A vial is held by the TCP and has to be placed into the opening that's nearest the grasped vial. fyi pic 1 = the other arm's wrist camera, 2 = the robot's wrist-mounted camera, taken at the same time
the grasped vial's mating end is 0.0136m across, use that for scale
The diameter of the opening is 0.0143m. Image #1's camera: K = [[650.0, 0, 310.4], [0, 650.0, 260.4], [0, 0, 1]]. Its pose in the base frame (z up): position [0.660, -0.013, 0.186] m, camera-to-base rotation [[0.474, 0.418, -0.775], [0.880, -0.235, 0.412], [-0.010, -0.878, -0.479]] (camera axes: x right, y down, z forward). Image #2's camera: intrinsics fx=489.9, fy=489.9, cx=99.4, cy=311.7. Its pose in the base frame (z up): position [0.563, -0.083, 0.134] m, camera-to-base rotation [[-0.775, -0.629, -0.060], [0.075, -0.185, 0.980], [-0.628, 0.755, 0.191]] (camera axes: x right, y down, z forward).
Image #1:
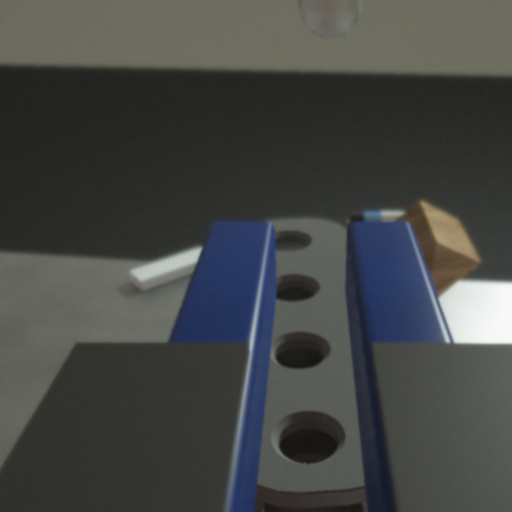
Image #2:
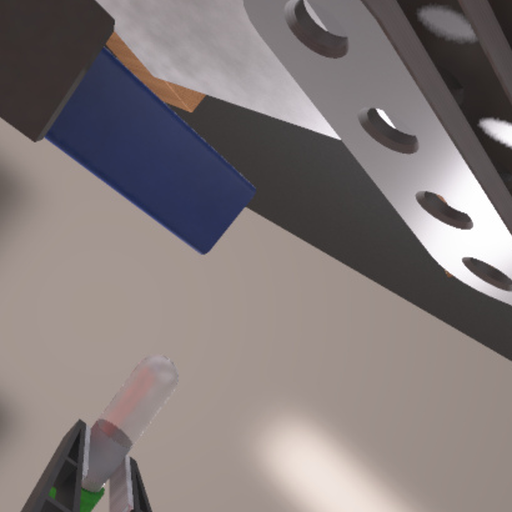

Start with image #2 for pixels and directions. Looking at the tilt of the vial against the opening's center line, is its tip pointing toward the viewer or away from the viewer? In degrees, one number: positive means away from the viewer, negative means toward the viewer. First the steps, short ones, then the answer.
If it were straight, the vial would be seen about 100° from end-on
It's seen about 97° from end-on
Its rear end leans 100 - 97 = 3° toward the viewer, so its tip points away from the viewer
=> +3
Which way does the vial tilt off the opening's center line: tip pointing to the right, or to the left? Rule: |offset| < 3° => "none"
left
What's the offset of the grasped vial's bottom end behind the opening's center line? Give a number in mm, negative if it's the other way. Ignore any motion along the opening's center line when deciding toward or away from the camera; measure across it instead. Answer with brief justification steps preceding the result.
Image #2: tip at [169, 359], opening at [387, 131]
Image #1: tip at [333, 37], opening at [299, 349]
Let g be the gap along the axis, d the offset away from image #2's camera, and s the offset to the right in image #2
s ≈ -3.0 mm
In image #2 it looks 80.3 mm out along the axis: 0.93 g + 0.38 d = 80.3
In image #1 it looks 9.0 mm across the axis (right is positive): 0.76 d - 0.65 s = 9.0
Solving: g = 82.6 mm, d = 9.3 mm
=> +9.3
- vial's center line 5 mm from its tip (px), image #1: [330, 13]
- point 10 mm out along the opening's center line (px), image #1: [299, 319]
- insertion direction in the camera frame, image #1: [0.01, 0.88, 0.48]
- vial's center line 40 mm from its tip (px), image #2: [94, 461]
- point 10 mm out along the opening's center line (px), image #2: [358, 163]
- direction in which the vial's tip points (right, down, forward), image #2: [0.57, -0.81, -0.12]
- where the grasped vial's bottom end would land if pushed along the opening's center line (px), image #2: [367, 136]
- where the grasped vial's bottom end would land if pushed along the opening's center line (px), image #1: [331, 340]
